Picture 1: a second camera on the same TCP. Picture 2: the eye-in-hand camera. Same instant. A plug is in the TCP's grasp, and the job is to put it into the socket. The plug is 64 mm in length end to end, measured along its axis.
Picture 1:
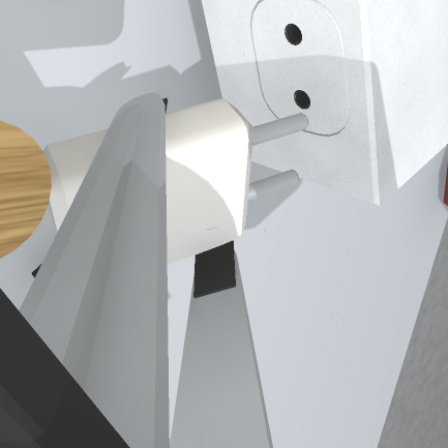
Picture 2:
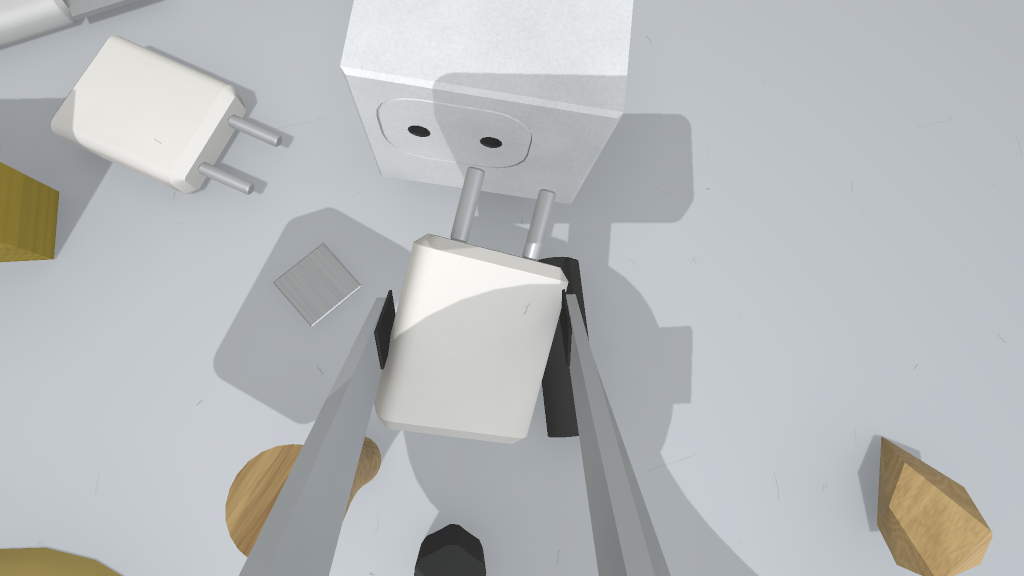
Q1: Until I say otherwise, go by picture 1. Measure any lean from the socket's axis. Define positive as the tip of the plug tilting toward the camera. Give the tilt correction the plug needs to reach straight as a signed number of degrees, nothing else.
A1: -10

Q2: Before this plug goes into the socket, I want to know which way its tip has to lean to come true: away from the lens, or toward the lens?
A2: Away from the lens
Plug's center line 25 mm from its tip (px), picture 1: (214,177)
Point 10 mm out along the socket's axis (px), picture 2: (449,172)

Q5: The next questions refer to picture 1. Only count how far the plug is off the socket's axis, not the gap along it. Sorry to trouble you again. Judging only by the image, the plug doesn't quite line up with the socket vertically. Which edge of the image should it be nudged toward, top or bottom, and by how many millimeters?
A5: Top, 18.5 mm

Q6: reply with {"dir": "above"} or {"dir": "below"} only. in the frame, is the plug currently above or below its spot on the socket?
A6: {"dir": "below"}
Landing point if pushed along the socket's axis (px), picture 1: (330,127)
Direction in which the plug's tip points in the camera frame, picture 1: [0.89, -0.28, 0.35]

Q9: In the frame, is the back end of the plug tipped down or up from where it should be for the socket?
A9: up

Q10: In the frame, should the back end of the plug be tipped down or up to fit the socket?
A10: down
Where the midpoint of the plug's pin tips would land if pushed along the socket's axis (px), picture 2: (519,129)
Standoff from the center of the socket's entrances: 13.4 mm
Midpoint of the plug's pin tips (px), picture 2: (513,179)
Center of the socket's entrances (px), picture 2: (455,137)
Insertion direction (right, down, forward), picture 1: [0.71, -0.47, 0.52]

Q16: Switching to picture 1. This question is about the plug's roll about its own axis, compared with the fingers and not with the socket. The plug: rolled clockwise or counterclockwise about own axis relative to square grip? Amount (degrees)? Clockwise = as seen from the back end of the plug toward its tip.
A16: 19 deg clockwise
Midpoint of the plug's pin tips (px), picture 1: (299,149)

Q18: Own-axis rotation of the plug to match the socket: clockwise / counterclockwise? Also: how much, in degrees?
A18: 16 deg counterclockwise

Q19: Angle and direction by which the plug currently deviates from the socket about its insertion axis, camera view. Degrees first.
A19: 16° clockwise
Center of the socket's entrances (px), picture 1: (297,68)
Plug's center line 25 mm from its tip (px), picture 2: (487,279)
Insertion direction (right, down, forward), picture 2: [0.12, -0.97, 0.20]
